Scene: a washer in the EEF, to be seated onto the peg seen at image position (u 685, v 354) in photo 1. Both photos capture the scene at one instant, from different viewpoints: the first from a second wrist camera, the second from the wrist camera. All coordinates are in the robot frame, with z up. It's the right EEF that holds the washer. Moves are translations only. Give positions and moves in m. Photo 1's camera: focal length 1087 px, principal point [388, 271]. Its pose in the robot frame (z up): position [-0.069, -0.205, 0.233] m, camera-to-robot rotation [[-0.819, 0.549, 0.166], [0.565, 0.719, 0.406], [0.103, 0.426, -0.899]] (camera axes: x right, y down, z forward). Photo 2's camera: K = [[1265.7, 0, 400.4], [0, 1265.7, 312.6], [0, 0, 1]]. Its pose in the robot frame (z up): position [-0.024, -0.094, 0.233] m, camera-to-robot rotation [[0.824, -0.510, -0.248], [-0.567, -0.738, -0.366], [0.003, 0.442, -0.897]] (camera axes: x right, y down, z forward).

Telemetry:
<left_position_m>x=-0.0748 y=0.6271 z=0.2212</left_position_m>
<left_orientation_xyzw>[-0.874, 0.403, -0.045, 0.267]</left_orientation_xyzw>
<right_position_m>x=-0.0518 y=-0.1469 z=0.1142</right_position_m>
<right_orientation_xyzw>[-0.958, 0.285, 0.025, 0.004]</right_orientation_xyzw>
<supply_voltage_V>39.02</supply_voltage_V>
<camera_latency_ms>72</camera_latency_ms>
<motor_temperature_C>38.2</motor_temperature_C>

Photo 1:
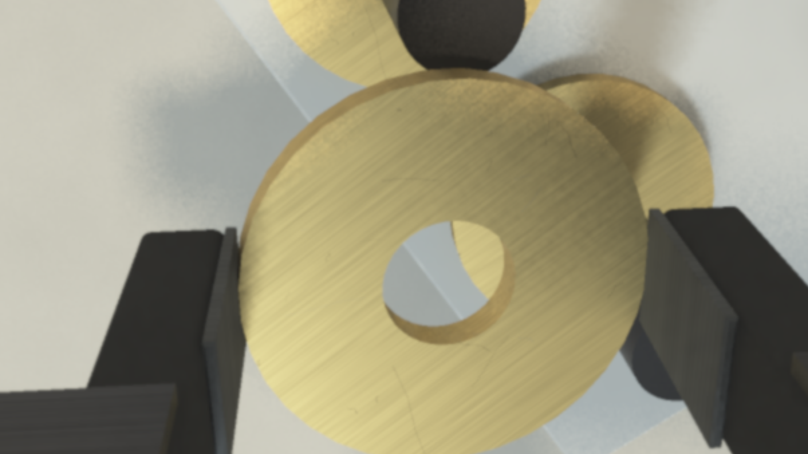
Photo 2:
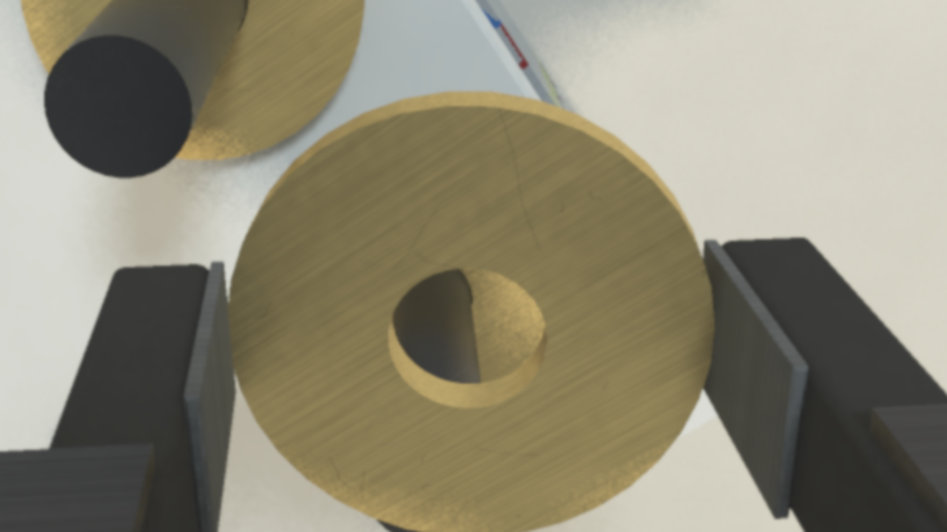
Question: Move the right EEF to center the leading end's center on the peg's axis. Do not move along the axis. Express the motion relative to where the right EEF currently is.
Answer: x=-0.0192 y=0.0374 z=0.0000
